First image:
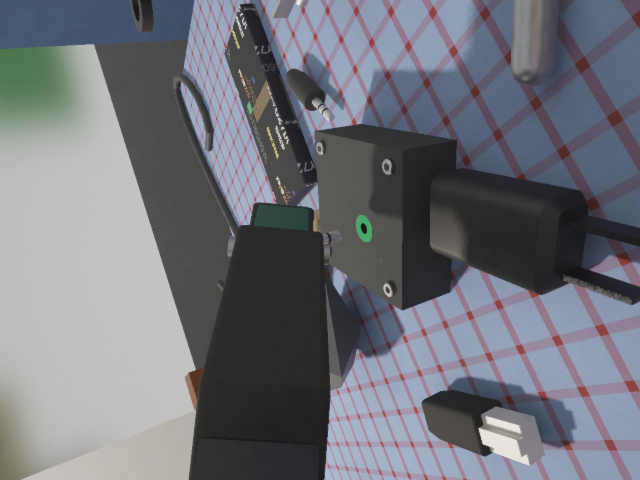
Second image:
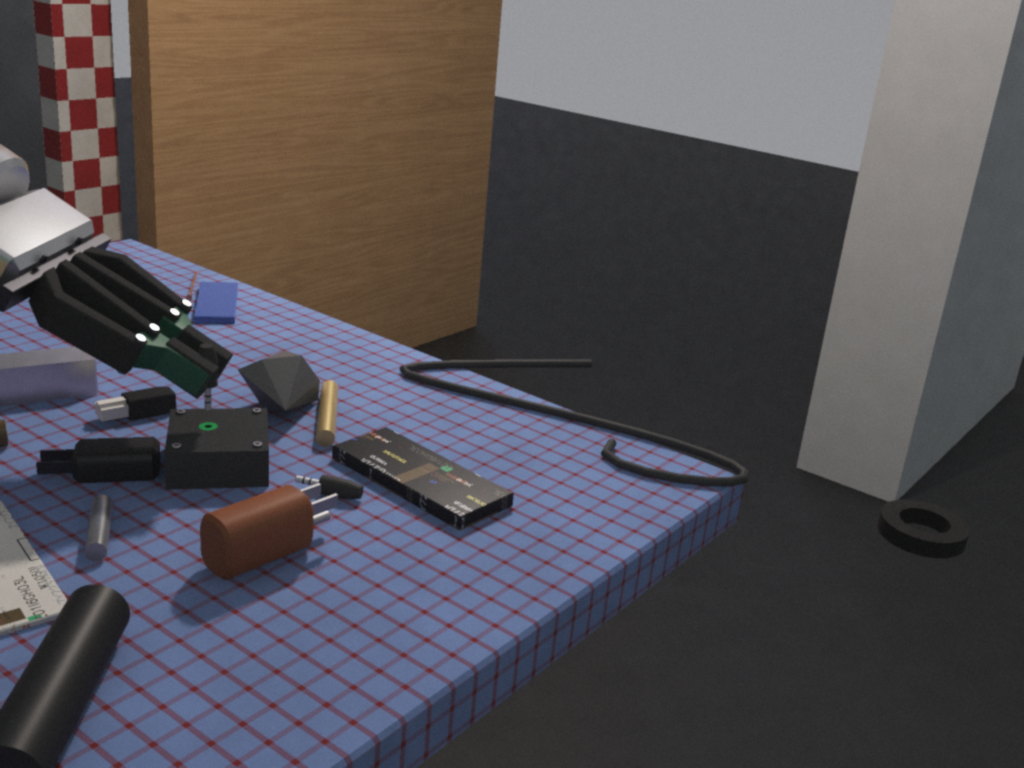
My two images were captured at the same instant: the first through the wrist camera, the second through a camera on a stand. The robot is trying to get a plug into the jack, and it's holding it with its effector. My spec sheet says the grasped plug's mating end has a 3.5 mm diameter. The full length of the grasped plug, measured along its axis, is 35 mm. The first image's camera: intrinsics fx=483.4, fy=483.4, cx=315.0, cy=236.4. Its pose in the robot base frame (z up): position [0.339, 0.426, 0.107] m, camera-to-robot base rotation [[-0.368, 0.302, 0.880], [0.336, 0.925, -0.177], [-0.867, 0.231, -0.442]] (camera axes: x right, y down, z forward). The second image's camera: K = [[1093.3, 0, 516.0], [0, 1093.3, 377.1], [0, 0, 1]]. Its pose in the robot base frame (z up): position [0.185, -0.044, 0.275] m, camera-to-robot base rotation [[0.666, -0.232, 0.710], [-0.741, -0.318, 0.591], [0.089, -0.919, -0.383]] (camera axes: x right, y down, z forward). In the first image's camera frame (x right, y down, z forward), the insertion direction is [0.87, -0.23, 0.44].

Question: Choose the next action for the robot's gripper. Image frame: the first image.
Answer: It's lined up and straight, so push it straight in.
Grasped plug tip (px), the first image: (339, 234)
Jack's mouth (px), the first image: (364, 228)
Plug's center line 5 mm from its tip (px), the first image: (326, 238)
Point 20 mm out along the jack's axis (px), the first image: (311, 242)
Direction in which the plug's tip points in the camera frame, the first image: [0.87, -0.23, 0.44]
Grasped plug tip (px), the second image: (208, 409)
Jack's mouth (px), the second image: (208, 426)
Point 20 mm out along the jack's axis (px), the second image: (207, 391)
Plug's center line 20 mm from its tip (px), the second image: (207, 373)
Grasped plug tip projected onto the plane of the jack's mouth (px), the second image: (208, 426)
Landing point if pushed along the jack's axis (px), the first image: (363, 228)
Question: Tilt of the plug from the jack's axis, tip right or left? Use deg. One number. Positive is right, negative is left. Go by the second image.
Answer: 0
